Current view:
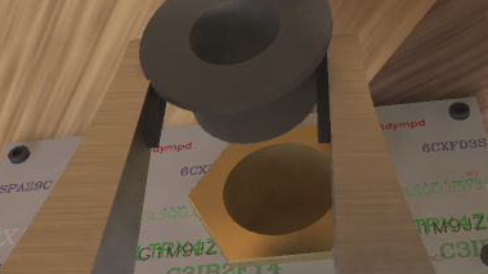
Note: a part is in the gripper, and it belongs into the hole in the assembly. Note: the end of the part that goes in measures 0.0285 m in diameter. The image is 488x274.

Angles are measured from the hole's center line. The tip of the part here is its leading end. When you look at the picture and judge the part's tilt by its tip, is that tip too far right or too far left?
The tip is too far right.
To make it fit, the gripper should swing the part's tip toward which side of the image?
Left
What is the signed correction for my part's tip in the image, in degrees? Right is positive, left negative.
-4.8°
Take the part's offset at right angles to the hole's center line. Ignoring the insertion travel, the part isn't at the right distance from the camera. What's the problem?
It's too close to the camera.
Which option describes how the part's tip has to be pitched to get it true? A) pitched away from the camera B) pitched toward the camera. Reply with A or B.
B
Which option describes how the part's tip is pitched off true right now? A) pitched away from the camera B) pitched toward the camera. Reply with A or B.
A
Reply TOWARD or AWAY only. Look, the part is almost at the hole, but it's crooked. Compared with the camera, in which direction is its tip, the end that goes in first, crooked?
AWAY
